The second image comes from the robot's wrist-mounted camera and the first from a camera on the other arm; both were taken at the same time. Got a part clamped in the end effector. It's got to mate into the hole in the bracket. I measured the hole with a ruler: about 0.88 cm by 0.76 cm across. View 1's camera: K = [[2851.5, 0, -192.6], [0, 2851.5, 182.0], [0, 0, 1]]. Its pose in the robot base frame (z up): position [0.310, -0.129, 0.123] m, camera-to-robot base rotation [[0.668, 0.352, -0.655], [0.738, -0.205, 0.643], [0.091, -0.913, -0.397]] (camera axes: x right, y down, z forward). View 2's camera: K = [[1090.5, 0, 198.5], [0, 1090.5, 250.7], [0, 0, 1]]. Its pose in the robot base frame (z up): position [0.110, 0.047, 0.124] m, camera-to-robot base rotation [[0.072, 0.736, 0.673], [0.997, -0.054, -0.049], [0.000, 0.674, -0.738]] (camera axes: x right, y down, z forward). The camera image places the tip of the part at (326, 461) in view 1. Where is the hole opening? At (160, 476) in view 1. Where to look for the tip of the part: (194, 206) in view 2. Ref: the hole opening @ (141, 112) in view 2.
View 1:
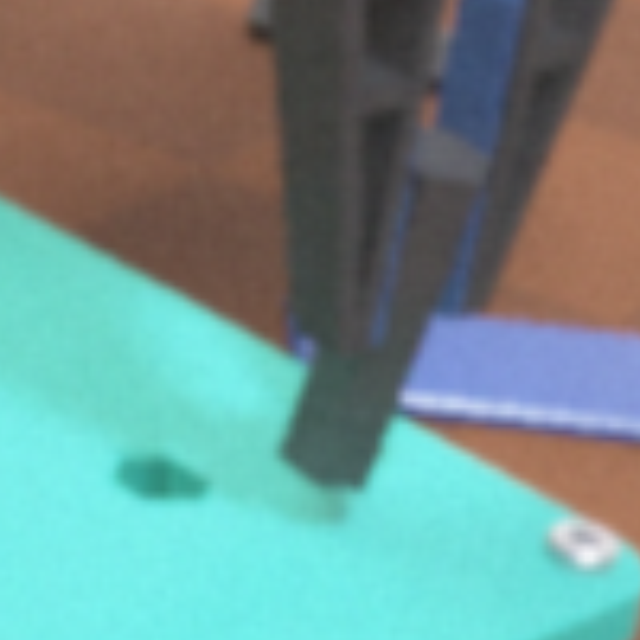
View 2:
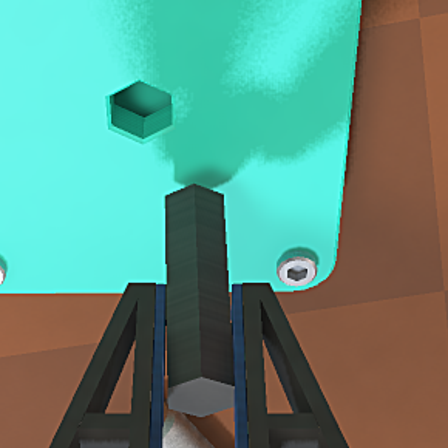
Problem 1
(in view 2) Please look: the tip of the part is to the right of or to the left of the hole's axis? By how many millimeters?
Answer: Right, 7.0 mm
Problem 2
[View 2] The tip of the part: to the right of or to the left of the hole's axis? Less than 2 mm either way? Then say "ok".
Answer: Right
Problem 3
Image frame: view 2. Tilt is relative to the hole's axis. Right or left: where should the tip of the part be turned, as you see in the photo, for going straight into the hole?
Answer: right
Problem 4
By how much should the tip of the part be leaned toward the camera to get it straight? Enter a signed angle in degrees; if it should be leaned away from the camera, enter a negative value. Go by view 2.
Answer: -9°
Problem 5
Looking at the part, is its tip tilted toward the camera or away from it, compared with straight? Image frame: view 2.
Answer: toward
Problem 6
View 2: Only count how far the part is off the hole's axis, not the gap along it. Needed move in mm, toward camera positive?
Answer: 10.5 mm
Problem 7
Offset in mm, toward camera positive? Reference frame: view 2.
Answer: -10.5 mm
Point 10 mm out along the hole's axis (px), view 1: (178, 365)
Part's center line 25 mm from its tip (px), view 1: (426, 189)
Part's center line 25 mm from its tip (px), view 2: (200, 373)
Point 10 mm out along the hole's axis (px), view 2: (137, 162)
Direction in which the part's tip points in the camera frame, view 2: [-0.03, -0.78, 0.63]
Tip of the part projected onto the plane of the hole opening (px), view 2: (194, 181)
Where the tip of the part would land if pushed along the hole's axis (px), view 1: (316, 516)
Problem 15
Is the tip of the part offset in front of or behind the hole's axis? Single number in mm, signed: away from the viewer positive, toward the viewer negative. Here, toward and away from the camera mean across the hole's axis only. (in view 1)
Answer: -1.8
